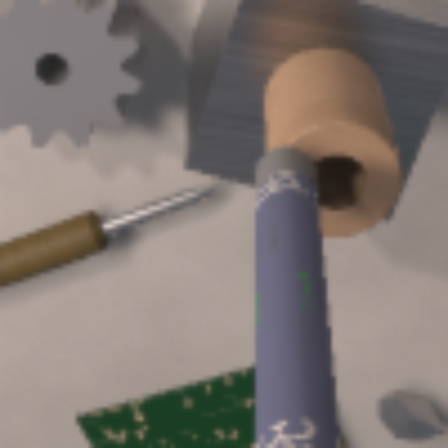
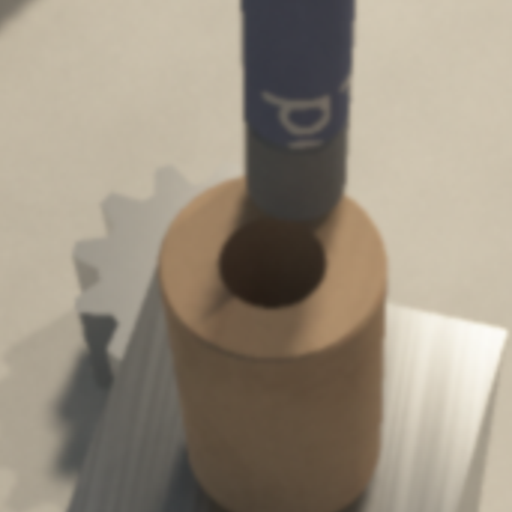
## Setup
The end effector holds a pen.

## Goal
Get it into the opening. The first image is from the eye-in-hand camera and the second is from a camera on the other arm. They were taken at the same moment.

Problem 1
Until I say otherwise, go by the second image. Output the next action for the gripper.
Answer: Swing the pen's back end 2 degrees left, pivoting on its leading end. Shift the pen 2.6 mm left and 8.3 mm toward the camera. Then guide it straight in.

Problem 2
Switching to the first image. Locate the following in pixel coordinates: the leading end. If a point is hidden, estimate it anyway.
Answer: (285, 170)

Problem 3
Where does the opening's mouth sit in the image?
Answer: (336, 182)

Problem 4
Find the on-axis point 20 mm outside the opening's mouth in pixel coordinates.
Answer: (347, 248)

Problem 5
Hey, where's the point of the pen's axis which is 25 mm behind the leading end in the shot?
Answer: (289, 247)

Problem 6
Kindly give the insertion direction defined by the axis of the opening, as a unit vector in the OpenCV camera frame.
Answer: [-0.04, -0.40, 0.91]

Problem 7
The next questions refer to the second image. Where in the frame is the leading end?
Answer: (295, 187)

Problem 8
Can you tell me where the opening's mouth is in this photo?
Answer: (272, 263)

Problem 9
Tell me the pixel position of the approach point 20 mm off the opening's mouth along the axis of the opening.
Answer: (261, 104)

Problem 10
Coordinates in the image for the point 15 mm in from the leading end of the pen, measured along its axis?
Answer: (297, 63)

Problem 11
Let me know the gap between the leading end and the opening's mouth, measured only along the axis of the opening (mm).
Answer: 0.3

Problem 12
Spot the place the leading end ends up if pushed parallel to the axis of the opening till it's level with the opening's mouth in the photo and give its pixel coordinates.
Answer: (295, 190)

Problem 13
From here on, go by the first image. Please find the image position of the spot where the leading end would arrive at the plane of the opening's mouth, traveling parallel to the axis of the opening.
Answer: (285, 169)

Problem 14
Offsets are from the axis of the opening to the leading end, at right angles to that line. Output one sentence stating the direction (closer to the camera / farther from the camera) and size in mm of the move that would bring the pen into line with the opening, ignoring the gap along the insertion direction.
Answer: Move it 3.5 mm farther from the camera.
